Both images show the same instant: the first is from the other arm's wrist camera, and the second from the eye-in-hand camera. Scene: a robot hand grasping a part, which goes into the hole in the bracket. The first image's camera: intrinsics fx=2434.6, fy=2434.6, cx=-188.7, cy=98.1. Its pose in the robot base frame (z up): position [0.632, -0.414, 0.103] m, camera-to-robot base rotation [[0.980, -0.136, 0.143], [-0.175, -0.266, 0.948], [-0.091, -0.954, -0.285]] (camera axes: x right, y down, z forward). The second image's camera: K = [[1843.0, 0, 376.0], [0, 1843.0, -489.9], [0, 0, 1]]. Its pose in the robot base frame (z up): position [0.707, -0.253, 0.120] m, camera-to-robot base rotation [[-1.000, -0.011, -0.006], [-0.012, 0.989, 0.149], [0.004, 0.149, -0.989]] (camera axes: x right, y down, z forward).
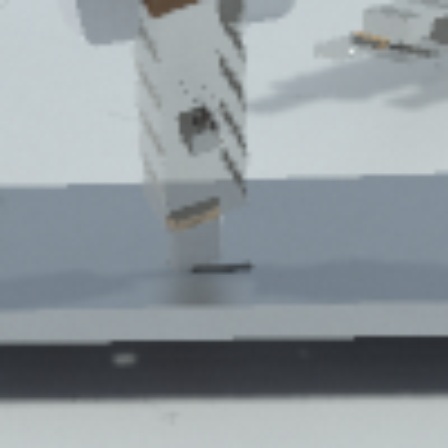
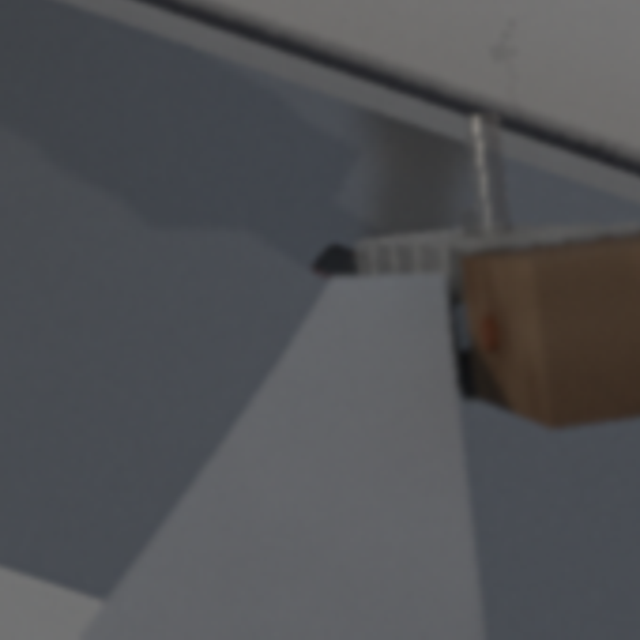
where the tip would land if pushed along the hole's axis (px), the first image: (197, 270)
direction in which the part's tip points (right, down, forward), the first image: [0.14, 0.67, 0.73]
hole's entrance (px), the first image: (220, 268)
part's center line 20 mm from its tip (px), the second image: (468, 296)
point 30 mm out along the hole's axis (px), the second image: (365, 624)
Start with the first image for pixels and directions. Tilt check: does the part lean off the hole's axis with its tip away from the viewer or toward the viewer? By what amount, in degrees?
away, 31.1°
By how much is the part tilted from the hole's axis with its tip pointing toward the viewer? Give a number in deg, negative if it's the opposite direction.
-31.1
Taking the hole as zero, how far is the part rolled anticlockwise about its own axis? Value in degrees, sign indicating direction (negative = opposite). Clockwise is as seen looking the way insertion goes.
24.1
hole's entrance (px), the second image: (365, 272)
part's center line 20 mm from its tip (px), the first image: (192, 135)
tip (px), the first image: (197, 262)
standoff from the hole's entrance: 1 mm
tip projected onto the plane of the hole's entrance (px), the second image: (402, 278)
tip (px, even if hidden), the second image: (403, 285)
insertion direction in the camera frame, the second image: [0.00, -0.15, 0.99]
